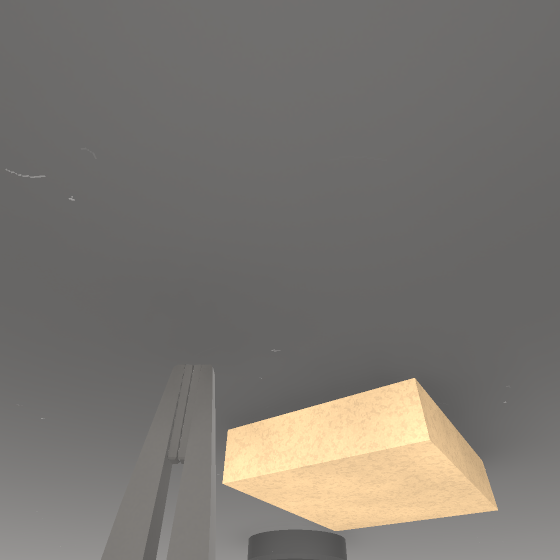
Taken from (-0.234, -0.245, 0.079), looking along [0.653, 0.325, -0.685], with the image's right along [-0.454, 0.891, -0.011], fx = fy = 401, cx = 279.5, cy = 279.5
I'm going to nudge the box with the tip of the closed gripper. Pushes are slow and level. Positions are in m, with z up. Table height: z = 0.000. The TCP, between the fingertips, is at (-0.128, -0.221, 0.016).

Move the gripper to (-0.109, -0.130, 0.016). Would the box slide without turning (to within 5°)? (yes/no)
no

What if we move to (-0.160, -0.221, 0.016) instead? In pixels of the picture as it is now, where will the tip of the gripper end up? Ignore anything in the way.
(235, 308)

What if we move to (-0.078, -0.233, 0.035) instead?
(106, 476)
